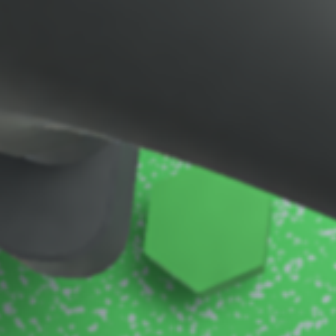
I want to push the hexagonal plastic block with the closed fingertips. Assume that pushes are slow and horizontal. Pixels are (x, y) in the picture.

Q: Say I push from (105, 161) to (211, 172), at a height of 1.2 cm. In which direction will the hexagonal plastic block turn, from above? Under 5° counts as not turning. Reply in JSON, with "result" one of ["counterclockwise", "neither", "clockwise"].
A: {"result": "clockwise"}
